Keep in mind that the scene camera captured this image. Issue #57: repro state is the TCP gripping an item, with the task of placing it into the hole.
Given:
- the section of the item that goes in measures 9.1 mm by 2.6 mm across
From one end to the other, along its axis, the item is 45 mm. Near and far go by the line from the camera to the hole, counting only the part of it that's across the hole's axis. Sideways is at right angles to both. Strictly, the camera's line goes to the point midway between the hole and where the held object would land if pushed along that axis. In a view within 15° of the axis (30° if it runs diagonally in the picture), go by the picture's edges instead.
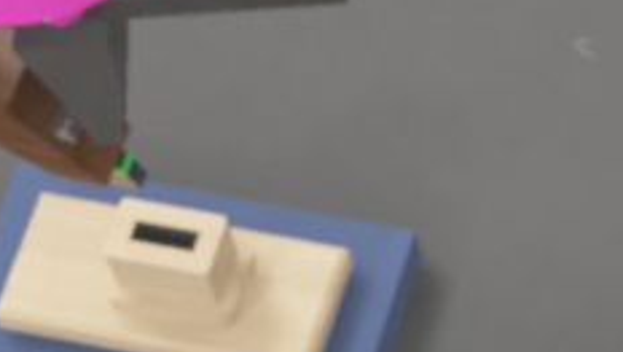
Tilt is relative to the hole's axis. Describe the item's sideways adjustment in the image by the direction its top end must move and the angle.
Right, 13°
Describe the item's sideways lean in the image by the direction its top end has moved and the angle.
Left, 13°
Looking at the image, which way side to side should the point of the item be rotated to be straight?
Left
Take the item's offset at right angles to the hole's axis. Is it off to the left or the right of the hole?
left
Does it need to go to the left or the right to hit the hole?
right
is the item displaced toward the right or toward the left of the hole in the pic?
toward the left
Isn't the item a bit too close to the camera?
Yes
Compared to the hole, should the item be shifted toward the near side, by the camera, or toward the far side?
Toward the far side, 3.6 mm.
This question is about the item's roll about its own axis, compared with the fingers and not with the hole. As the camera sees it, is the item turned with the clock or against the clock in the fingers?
with
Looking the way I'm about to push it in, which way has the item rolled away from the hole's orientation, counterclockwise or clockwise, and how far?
Clockwise, 6°.
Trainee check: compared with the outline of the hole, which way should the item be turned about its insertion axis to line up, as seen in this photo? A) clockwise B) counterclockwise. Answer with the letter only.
B
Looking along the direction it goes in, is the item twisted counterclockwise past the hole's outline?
No.
